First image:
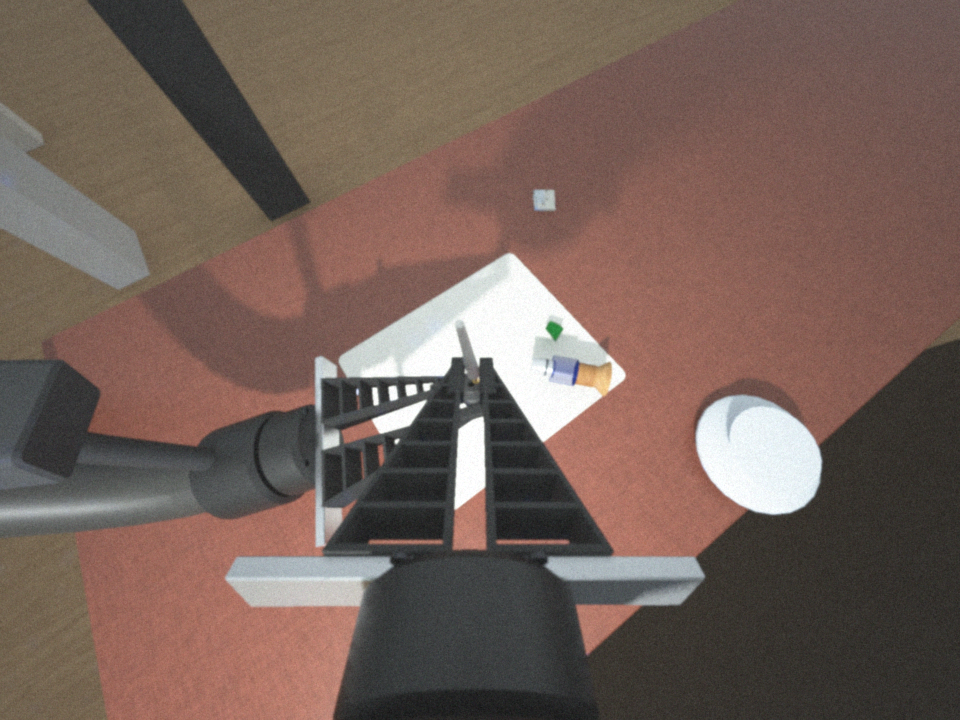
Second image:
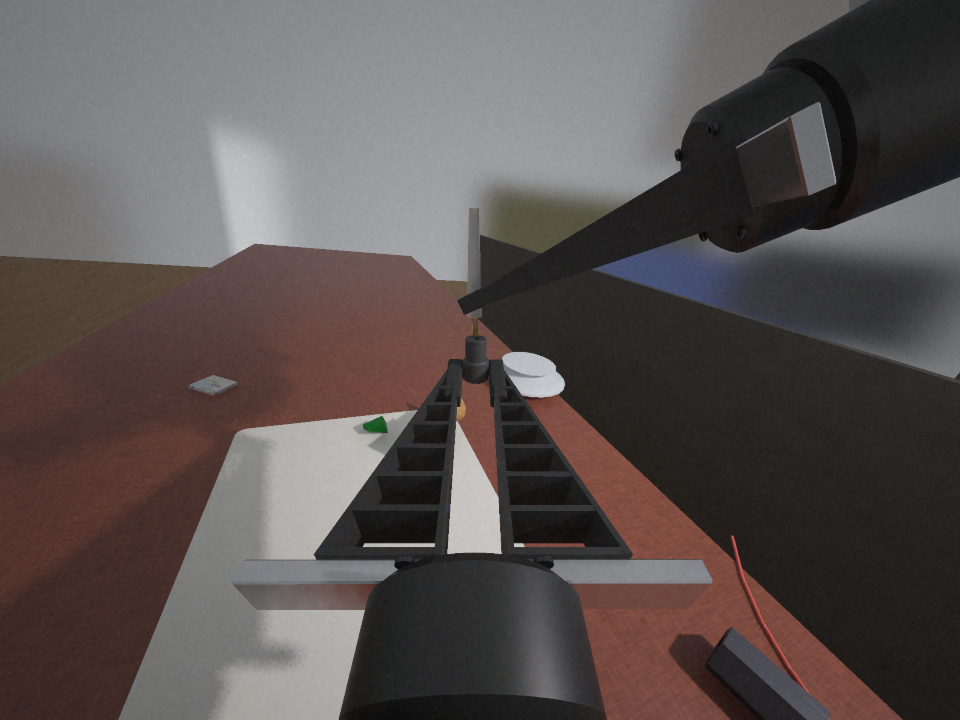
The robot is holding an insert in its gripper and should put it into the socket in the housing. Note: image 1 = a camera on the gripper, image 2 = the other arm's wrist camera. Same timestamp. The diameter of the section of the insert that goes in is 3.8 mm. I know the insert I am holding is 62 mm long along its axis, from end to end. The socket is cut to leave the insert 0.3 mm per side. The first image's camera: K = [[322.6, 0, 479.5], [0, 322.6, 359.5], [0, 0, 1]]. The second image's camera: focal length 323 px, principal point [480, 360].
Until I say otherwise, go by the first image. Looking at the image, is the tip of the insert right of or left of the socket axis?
right

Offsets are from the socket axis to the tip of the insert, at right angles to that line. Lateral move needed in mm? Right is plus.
-3.2 mm

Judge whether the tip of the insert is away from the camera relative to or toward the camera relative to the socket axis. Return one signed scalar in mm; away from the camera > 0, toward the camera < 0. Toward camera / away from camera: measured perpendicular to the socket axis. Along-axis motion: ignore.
1.1

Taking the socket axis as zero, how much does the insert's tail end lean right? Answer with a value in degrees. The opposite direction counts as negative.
-4

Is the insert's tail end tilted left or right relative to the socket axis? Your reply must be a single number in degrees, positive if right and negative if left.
-4
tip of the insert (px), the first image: [476, 380]
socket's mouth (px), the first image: [471, 383]
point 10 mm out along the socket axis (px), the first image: [470, 376]
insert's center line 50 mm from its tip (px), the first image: [463, 337]
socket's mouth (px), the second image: [475, 338]
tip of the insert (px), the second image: [474, 334]
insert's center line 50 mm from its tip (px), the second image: [474, 235]
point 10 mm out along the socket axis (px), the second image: [476, 320]
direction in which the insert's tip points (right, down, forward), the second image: [0.00, 0.89, 0.46]
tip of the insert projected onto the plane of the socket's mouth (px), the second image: [474, 336]
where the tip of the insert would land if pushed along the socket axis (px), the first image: [476, 381]

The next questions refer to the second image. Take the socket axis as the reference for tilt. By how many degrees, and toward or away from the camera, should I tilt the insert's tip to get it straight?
4 degrees, toward the camera.

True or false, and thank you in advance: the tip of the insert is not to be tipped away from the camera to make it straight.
True
